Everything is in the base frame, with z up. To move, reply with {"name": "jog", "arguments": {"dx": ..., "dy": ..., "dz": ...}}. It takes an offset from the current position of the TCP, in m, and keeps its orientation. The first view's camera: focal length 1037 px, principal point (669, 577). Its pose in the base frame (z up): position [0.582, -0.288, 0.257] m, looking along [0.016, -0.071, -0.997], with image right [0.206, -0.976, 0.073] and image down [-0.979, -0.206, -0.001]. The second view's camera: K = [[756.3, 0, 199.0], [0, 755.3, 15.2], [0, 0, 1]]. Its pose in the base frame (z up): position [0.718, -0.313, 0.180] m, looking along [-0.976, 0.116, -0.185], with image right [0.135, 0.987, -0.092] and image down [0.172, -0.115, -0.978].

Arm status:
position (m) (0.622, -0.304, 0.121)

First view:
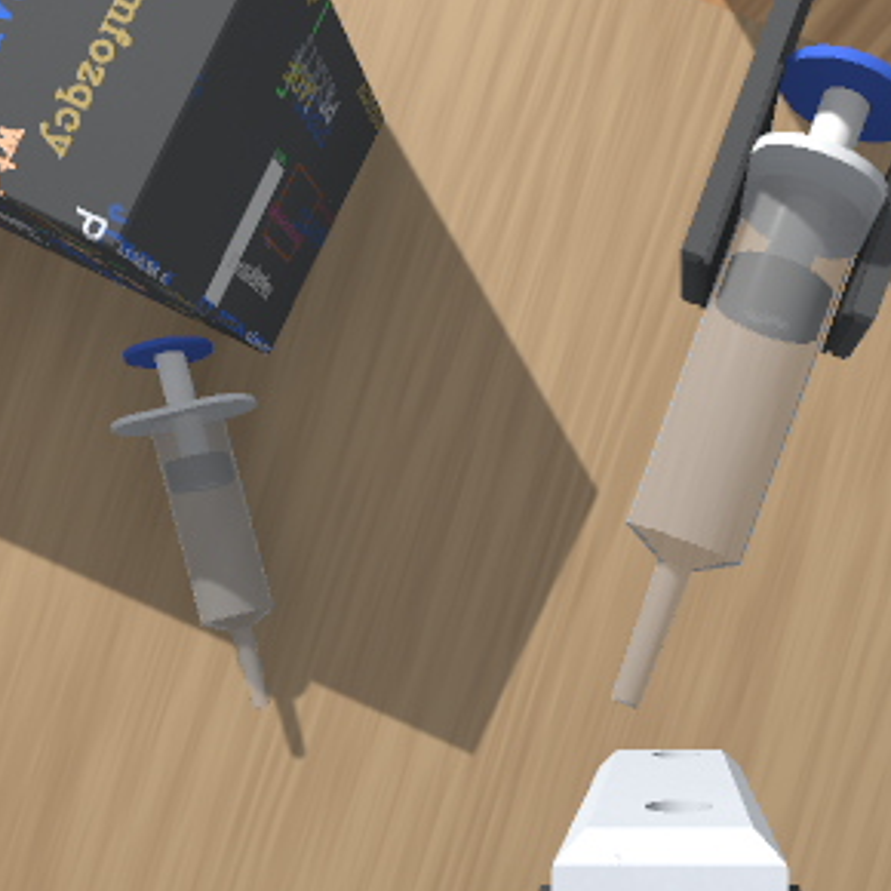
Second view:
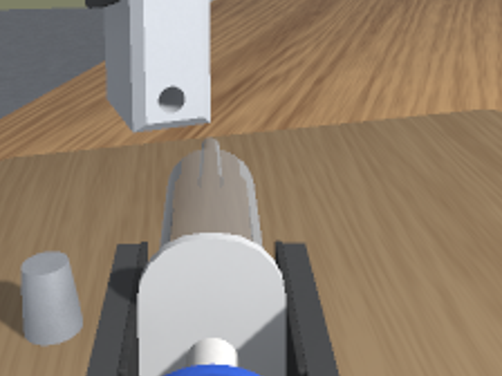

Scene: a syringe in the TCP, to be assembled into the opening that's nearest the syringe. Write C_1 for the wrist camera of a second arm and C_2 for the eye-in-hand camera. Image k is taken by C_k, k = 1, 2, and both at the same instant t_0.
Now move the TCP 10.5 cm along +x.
{"name": "jog", "arguments": {"dx": 0.105, "dy": 0.000, "dz": 0.000}}
